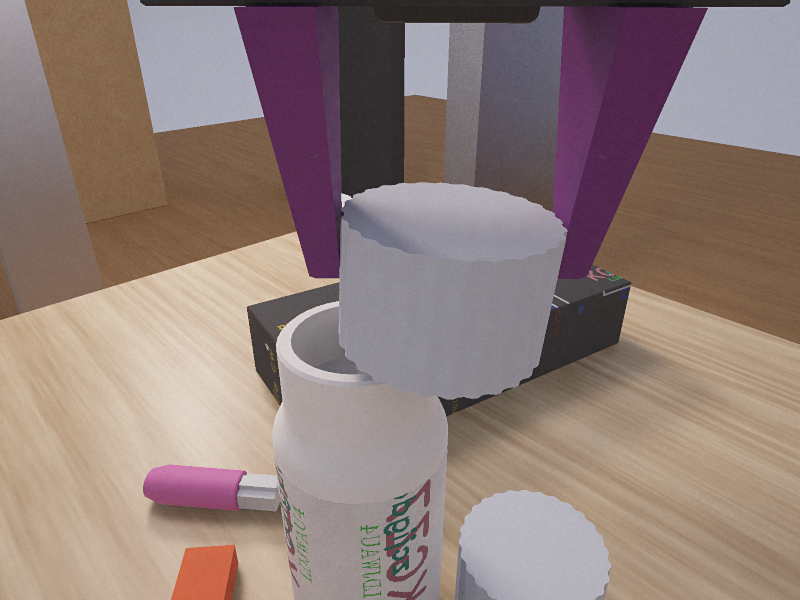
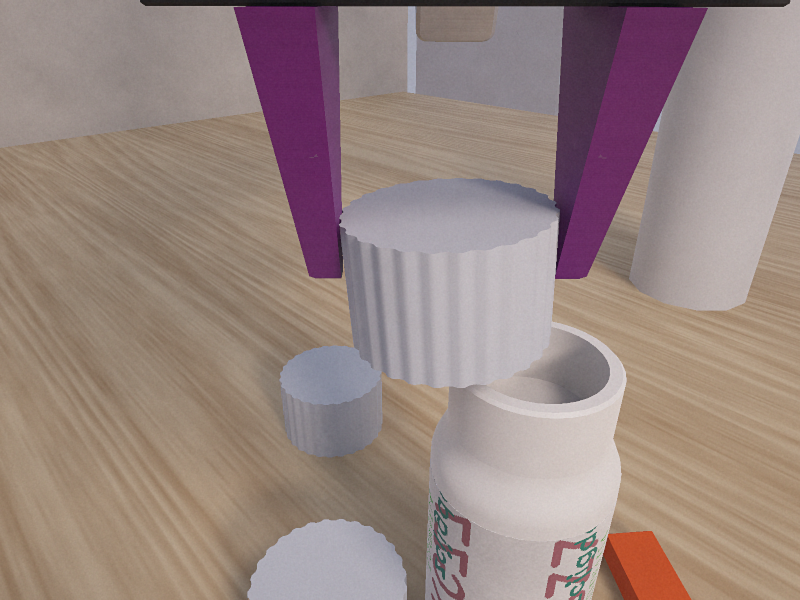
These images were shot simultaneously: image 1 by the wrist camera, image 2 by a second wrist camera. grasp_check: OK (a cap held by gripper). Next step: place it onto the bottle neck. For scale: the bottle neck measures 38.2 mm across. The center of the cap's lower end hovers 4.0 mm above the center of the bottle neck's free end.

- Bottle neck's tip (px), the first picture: (357, 335)
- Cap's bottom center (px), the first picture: (439, 336)
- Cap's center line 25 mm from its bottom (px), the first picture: (451, 232)
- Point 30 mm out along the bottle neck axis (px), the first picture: (352, 216)
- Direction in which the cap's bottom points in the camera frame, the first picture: [-0.07, 0.88, 0.47]
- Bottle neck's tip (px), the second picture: (536, 359)
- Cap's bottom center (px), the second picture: (449, 328)
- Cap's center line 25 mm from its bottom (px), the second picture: (447, 226)
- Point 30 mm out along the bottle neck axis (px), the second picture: (553, 233)
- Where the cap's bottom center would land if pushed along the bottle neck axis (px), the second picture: (449, 343)
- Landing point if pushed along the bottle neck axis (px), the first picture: (438, 351)

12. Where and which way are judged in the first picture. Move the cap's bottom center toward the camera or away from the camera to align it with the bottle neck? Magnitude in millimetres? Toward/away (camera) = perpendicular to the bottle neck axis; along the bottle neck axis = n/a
Away, 6.8 mm

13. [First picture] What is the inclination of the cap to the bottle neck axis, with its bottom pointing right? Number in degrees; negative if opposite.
-4

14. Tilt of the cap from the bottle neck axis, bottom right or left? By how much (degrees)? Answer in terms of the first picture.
Left, 4 degrees

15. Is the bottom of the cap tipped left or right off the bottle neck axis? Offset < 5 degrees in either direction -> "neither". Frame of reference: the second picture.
neither
